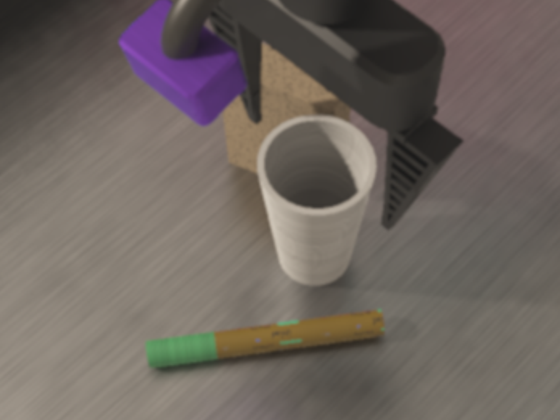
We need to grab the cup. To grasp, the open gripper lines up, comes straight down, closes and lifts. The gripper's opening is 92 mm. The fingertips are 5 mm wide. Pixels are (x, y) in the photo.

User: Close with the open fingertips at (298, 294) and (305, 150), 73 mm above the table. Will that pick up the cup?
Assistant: No
